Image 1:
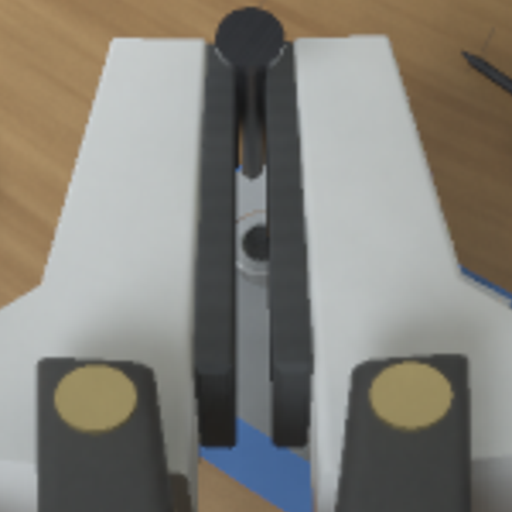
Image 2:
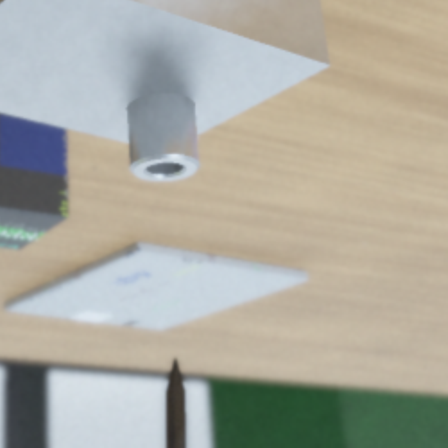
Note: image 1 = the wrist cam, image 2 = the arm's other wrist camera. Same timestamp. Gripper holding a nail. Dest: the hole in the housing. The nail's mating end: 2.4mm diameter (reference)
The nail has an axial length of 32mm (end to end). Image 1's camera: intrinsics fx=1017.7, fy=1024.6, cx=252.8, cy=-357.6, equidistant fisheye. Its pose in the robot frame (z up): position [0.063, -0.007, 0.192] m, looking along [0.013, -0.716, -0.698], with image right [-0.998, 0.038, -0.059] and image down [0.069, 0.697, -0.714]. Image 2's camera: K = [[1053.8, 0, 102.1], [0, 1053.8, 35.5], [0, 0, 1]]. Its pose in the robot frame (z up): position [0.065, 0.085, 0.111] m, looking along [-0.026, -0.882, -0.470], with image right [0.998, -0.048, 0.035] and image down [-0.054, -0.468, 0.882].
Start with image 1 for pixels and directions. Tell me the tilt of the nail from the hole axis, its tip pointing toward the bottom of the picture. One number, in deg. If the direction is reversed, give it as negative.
4
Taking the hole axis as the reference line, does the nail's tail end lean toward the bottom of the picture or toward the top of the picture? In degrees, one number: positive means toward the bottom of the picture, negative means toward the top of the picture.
-4
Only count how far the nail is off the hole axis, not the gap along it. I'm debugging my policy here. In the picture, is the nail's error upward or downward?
Upward
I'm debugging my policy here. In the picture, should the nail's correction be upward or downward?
Downward
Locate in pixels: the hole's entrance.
(262, 242)
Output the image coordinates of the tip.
(252, 179)
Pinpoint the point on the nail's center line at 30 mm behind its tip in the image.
(250, 51)
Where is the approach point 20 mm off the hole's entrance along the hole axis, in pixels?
(252, 202)
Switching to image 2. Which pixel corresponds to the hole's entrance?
(165, 170)
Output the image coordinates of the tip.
(175, 357)
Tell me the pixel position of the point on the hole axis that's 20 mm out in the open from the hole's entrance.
(176, 340)
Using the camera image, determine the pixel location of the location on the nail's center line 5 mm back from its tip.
(175, 404)
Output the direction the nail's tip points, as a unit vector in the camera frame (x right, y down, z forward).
[0.02, -0.91, 0.41]
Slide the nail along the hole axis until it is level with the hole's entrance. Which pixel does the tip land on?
(163, 176)
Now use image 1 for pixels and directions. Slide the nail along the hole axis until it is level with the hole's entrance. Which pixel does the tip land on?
(262, 224)
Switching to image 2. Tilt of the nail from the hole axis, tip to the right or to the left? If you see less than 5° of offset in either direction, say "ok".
ok
